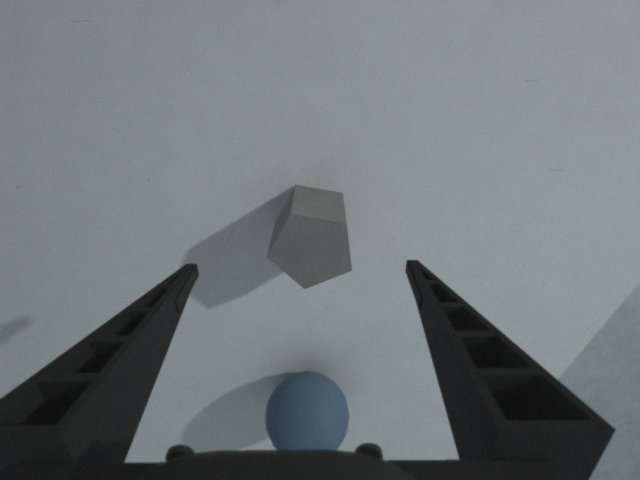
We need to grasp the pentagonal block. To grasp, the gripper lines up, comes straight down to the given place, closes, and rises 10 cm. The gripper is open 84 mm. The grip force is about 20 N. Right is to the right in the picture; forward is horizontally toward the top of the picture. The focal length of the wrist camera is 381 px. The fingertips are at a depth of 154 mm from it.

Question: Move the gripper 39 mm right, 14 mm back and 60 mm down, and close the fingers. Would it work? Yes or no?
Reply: No
